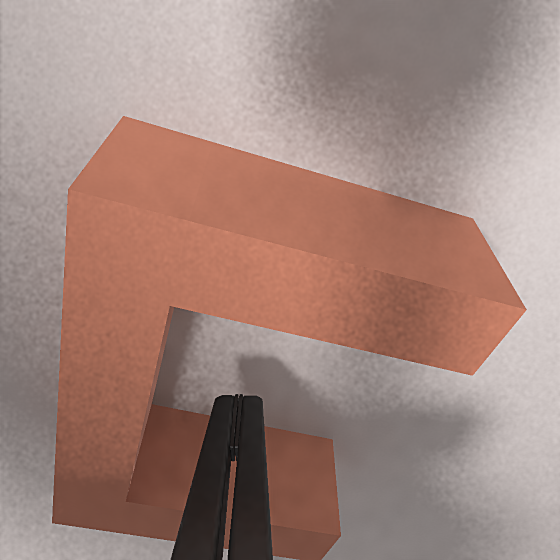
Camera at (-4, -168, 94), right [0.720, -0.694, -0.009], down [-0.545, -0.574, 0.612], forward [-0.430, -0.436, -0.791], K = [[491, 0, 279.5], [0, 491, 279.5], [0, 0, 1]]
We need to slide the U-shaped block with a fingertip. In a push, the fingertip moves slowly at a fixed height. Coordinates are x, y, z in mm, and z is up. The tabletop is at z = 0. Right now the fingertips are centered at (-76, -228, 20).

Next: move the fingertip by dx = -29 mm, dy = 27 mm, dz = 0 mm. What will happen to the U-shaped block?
It slides along with almost no turn.

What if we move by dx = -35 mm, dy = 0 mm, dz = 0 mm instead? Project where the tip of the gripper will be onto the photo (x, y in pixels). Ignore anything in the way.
(149, 459)

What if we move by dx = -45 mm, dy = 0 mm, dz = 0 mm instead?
(127, 472)

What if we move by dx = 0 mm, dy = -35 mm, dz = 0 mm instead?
(335, 462)
